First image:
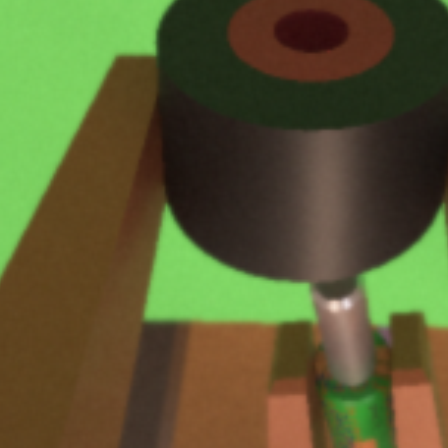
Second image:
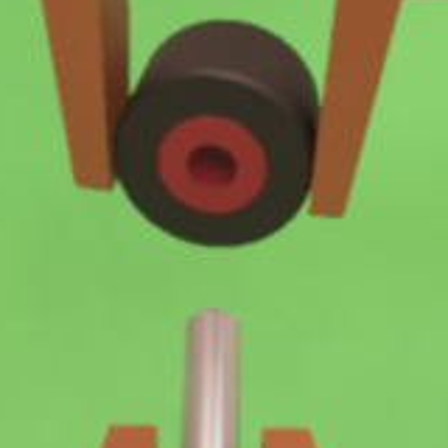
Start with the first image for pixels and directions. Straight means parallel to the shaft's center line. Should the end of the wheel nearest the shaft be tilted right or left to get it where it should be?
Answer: right
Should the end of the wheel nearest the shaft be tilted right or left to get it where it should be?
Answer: right
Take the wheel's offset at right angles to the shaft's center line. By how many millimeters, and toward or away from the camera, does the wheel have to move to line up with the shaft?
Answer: 1 mm away from the camera.
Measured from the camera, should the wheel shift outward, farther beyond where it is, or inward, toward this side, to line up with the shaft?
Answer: Outward
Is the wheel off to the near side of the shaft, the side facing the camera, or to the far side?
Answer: near
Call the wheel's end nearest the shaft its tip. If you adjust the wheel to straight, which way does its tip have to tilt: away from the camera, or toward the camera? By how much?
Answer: Away from the camera, 14 degrees
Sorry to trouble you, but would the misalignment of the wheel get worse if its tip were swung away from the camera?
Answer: No
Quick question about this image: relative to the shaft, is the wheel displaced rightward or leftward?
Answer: It's displaced leftward.
